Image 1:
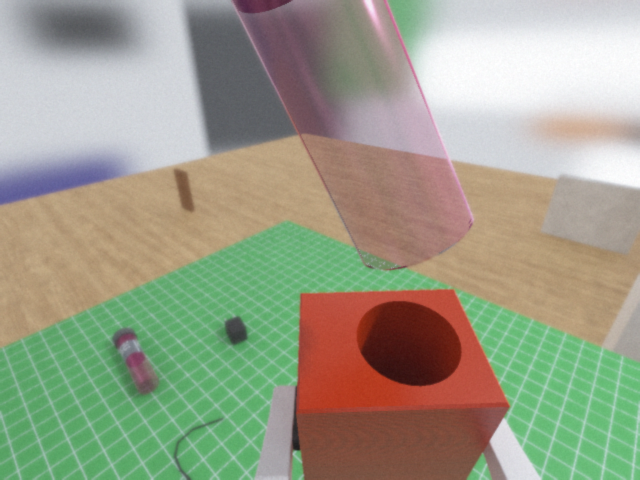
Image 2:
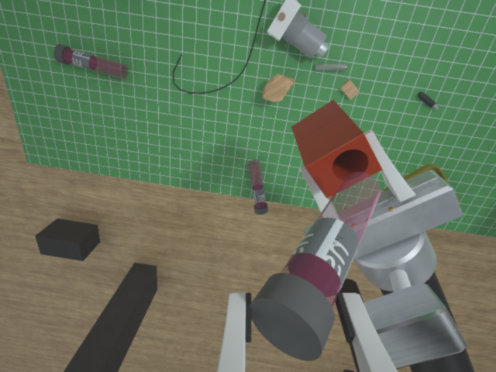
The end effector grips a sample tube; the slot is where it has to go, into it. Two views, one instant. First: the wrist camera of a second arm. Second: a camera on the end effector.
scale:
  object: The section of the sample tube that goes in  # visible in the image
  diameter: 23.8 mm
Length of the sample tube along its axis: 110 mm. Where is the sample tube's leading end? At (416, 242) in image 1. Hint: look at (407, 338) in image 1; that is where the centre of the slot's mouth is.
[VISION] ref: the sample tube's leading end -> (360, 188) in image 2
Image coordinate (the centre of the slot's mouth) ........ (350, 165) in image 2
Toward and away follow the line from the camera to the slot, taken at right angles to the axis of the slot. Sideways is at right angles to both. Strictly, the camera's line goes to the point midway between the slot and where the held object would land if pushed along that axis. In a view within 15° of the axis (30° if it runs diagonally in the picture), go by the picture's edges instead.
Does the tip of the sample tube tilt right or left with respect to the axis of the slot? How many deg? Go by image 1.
right, 31 degrees
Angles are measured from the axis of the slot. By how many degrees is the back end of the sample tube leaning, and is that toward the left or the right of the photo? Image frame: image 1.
31°, toward the left.
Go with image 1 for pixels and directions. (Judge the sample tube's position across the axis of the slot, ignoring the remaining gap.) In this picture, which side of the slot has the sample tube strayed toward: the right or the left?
It has strayed toward the left.
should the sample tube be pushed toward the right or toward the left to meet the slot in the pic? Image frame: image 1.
toward the right
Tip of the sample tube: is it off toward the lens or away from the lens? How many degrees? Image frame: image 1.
Toward the lens, 10°
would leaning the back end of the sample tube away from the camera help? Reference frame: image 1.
no
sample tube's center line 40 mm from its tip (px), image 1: (330, 51)
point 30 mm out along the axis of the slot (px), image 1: (427, 245)
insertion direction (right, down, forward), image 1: [0.02, 0.80, 0.59]
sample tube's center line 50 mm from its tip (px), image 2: (336, 232)
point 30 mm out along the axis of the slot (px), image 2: (364, 188)
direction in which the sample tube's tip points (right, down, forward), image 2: [0.55, -0.45, 0.70]
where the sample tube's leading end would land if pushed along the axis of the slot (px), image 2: (347, 165)
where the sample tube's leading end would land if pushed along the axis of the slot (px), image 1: (399, 334)
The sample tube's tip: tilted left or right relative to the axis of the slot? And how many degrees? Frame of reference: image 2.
right, 25 degrees
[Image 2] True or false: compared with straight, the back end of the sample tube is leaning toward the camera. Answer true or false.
true
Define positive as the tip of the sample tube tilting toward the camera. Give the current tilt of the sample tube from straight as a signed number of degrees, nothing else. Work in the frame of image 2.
-22
